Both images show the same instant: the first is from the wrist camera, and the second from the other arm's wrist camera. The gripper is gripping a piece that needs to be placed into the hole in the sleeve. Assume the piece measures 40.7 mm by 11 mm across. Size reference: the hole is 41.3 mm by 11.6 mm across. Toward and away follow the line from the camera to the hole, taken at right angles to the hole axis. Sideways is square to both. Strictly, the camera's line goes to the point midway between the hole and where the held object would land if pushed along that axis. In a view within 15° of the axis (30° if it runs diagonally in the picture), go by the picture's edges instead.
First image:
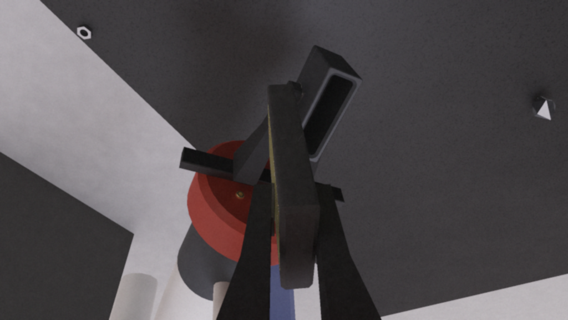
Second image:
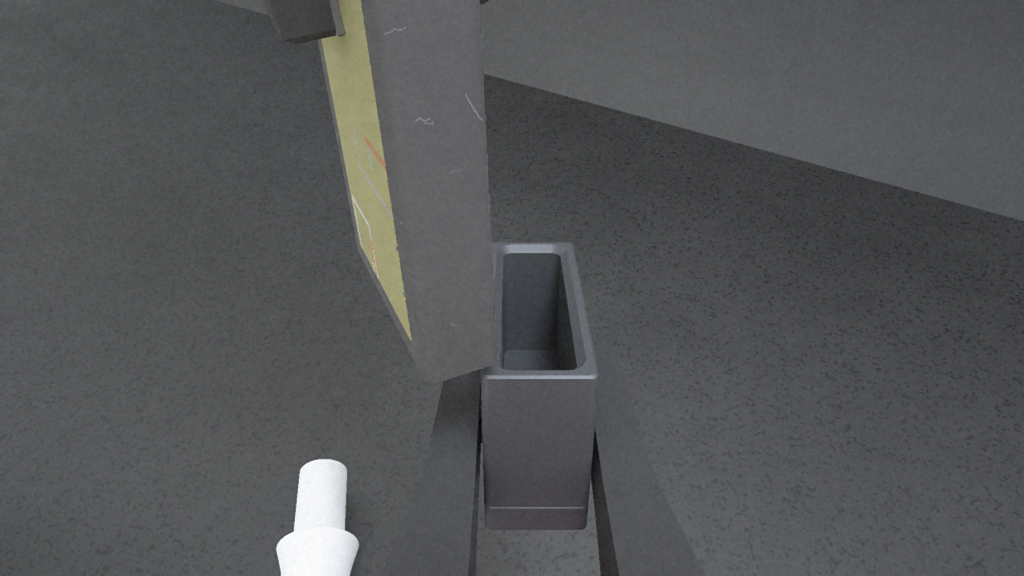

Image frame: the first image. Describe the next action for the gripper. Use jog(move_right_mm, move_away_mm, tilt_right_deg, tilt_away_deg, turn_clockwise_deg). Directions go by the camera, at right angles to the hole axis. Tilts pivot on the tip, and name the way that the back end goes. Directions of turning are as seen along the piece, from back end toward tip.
jog(18.8, 8.3, 6, -4, 25)
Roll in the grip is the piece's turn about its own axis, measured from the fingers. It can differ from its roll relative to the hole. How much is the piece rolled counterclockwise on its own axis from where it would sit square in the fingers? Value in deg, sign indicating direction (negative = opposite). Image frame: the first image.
0
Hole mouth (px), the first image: [323, 118]
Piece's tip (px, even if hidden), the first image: [280, 123]
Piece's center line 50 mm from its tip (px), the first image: [292, 206]
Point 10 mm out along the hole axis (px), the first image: [328, 129]
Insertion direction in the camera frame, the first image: [-0.16, -0.56, 0.81]
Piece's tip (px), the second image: [420, 304]
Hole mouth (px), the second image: [534, 296]
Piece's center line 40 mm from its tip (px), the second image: [386, 53]
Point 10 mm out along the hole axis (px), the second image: [535, 245]
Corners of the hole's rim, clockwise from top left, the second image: [503, 247], [560, 247], [578, 365], [500, 365]
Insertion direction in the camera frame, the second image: [0.00, 0.88, 0.48]
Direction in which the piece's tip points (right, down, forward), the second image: [0.02, 0.82, 0.58]
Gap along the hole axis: 2.9 mm
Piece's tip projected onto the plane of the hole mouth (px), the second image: [421, 319]
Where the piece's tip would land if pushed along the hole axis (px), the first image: [279, 120]
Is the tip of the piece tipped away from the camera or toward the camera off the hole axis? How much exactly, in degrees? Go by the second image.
Away, 7 degrees
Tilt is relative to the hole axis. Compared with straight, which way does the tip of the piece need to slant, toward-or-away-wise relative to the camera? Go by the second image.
Toward the camera
